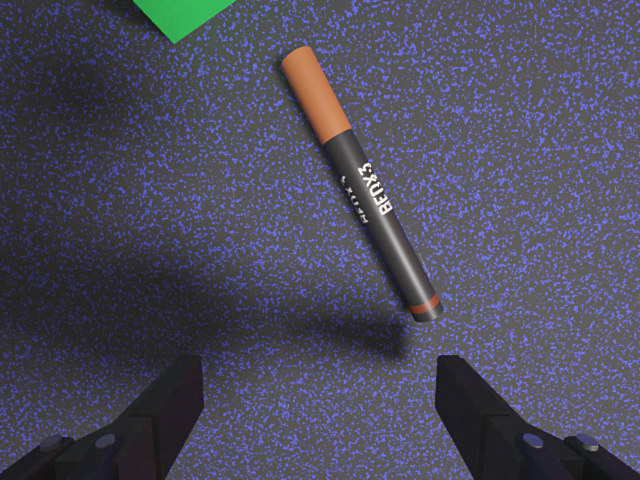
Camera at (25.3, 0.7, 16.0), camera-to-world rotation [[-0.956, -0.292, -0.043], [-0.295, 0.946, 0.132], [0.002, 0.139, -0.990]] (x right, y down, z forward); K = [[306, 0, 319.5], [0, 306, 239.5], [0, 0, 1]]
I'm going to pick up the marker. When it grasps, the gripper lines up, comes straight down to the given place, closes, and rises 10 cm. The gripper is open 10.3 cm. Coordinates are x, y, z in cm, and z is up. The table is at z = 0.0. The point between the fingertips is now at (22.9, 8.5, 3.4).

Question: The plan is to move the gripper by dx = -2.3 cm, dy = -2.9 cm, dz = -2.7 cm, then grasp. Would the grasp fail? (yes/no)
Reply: no

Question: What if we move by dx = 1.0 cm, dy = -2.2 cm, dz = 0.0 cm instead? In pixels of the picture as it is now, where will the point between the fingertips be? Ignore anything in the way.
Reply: (311, 330)

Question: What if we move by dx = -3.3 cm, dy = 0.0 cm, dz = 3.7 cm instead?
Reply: (415, 477)

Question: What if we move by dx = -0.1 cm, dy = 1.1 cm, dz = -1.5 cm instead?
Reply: (314, 383)

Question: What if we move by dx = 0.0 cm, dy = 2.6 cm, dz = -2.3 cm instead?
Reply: (305, 399)

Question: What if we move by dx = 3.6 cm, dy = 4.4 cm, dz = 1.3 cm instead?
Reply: (206, 471)
